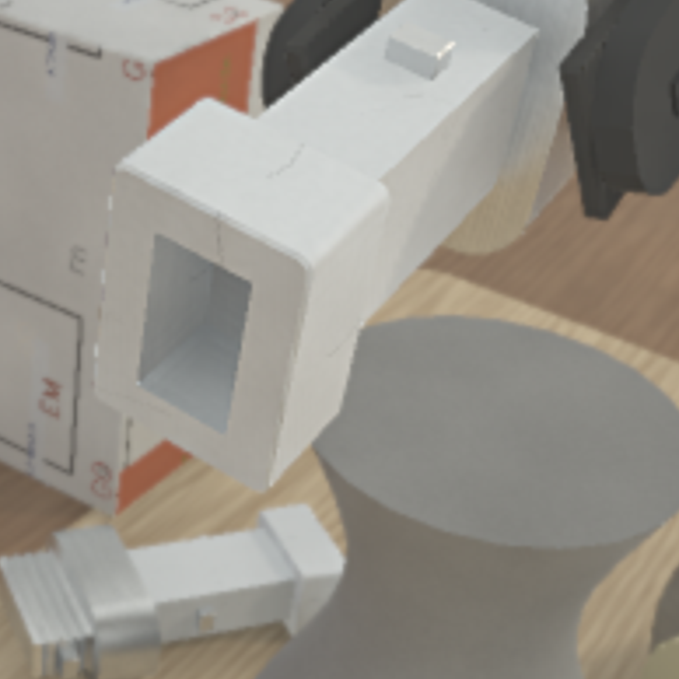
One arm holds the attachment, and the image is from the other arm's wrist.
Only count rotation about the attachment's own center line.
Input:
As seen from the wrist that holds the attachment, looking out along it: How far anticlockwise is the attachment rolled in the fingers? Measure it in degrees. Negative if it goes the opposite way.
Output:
22
